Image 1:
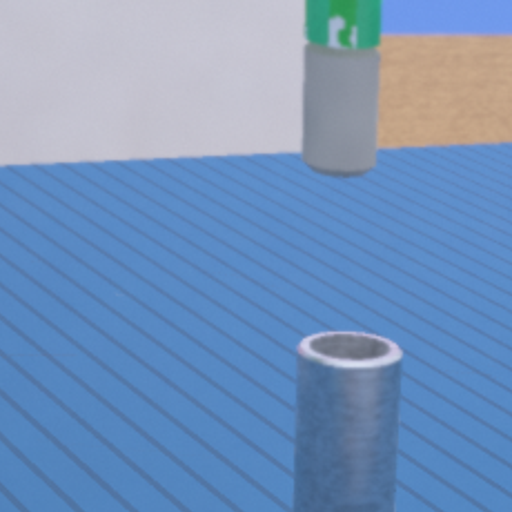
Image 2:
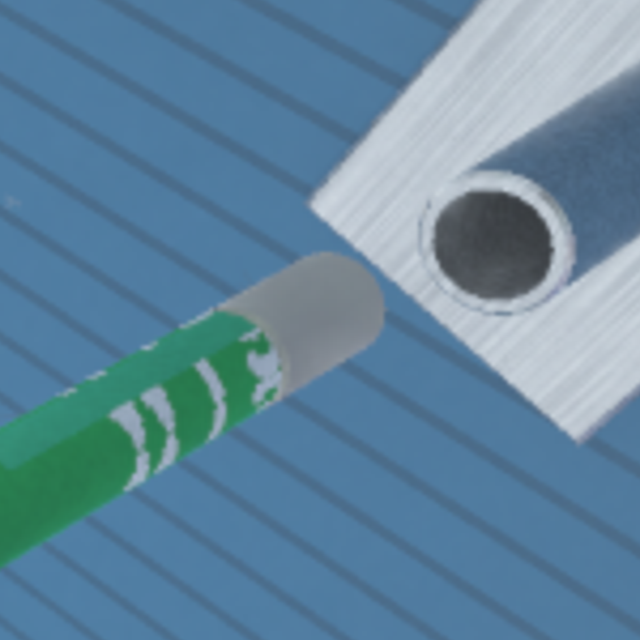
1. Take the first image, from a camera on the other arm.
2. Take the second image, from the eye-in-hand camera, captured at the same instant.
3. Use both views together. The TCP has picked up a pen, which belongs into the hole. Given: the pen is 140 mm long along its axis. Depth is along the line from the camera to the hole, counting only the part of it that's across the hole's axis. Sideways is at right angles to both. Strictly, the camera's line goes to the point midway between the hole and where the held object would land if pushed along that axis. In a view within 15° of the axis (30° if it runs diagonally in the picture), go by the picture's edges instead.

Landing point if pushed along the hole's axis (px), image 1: (332, 354)

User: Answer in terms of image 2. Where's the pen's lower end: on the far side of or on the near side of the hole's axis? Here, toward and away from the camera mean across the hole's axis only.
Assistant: Near side

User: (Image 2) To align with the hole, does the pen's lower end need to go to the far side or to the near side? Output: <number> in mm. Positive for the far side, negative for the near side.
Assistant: 2
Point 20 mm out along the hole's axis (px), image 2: (352, 338)
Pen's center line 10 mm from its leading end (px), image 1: (341, 78)
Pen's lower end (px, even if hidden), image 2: (339, 299)
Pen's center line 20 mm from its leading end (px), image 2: (177, 394)
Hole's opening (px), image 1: (350, 346)
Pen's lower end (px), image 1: (338, 170)
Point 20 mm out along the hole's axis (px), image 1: (356, 177)
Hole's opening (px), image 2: (491, 245)
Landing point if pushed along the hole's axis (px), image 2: (490, 201)

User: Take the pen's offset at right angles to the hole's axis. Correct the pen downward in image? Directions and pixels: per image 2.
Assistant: Yes

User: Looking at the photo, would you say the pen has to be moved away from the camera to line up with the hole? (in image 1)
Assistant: Yes

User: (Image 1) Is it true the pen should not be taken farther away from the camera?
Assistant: No

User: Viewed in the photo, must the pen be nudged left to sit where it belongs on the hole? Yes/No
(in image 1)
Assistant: No

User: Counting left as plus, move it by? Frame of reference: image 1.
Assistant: -2 mm
